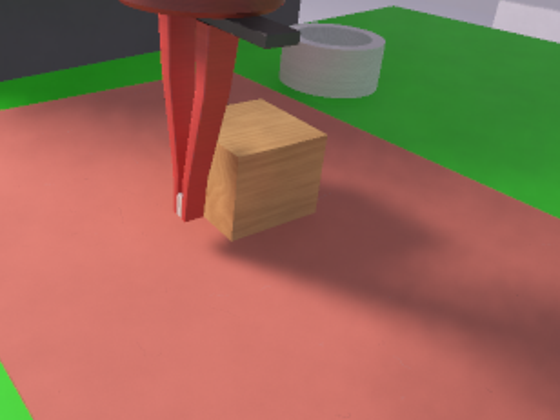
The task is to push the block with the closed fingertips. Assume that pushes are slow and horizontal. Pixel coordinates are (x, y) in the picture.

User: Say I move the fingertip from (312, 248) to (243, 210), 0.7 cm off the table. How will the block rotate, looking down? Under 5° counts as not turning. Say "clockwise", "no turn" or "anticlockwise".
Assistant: clockwise
